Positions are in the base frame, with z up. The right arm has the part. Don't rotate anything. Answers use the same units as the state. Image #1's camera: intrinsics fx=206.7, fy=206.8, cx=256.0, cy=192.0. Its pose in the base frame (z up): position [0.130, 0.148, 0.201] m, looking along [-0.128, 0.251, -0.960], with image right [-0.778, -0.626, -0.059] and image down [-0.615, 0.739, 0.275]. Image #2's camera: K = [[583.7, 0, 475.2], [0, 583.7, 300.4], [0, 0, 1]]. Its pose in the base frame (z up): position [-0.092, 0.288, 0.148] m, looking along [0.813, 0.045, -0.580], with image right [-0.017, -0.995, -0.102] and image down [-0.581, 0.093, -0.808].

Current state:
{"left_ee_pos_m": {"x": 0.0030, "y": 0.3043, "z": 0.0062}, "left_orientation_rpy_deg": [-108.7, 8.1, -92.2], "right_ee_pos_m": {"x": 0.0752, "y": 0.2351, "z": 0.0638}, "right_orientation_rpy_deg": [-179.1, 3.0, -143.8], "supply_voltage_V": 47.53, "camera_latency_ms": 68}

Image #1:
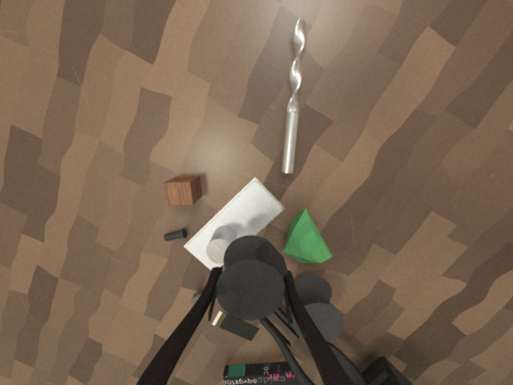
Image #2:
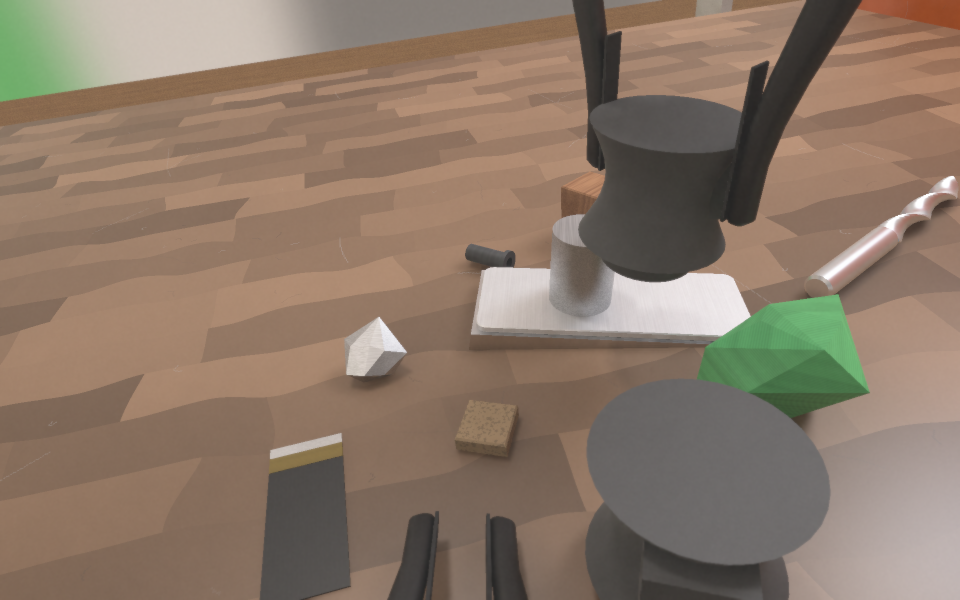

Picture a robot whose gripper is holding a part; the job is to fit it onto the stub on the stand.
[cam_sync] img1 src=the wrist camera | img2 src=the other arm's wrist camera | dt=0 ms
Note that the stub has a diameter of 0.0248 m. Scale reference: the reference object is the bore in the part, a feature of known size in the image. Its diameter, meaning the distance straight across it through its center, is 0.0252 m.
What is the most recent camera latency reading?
68 ms

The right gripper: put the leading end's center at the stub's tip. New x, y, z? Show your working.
Now at {"x": 0.0752, "y": 0.2351, "z": 0.0638}
Move by {"x": 0.0234, "y": 0.0161, "z": -0.0006}
x: 0.0752 + 0.0234 = 0.0986
y: 0.2351 + 0.0161 = 0.2512
z: 0.0638 - 0.0006 = 0.0632
=> {"x": 0.0986, "y": 0.2512, "z": 0.0632}

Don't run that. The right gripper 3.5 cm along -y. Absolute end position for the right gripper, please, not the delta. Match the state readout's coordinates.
{"x": 0.0752, "y": 0.2001, "z": 0.0638}
